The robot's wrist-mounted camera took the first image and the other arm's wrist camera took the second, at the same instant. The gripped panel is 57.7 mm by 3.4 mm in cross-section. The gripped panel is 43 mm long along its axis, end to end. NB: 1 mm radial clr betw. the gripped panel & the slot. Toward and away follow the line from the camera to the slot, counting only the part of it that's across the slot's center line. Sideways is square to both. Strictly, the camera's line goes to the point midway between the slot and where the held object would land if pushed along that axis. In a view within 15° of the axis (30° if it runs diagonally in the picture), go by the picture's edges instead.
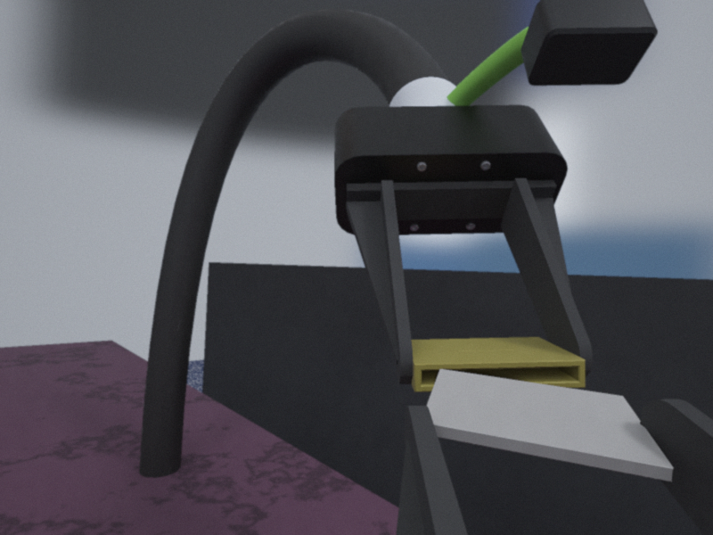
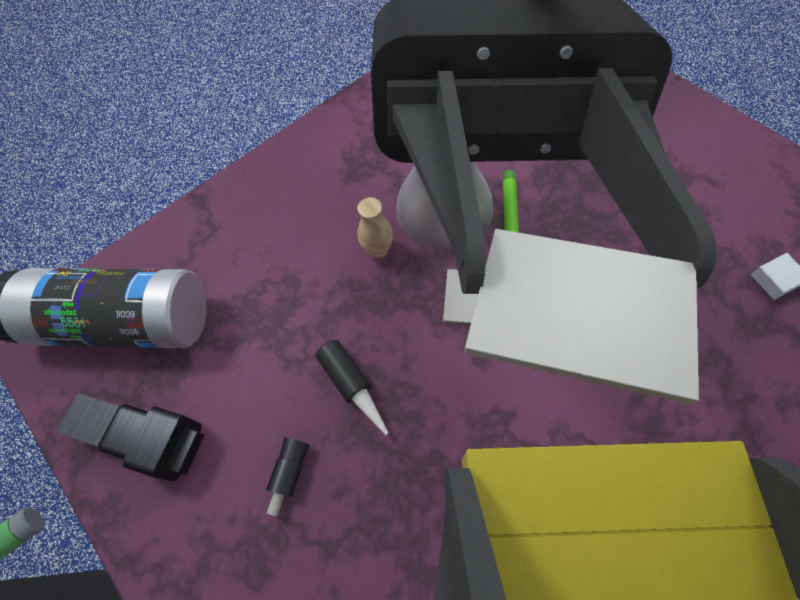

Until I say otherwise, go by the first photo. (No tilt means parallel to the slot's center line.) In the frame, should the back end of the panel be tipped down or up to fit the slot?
up
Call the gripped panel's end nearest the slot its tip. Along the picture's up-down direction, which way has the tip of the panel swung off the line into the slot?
Upward
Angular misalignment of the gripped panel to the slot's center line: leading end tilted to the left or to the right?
Right
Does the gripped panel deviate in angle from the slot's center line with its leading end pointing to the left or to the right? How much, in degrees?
Right, 17.9 degrees
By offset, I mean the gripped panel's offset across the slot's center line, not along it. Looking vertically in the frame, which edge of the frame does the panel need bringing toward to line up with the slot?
The bottom edge
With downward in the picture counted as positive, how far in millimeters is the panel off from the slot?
-1.8 mm
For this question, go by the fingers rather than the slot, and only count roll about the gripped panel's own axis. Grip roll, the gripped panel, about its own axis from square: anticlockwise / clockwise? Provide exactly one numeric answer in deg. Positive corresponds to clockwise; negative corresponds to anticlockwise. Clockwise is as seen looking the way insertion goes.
4.1
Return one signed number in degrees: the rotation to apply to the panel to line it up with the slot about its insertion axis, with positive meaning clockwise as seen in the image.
-4.7
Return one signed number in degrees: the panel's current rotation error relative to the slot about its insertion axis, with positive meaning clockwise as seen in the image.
4.7
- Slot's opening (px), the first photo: (500, 376)
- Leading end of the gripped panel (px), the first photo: (526, 386)
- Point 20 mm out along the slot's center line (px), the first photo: (520, 393)
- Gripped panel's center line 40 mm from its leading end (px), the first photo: (536, 444)
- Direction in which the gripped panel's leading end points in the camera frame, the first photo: [0.28, -0.10, 0.95]
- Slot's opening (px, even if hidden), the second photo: (597, 449)
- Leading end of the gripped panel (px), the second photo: (575, 375)
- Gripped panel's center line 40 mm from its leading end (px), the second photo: (589, 255)
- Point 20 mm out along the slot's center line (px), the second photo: (581, 371)
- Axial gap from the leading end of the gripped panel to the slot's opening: 18.2 mm
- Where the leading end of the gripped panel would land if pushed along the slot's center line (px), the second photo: (589, 448)
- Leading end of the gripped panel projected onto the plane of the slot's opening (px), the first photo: (507, 371)
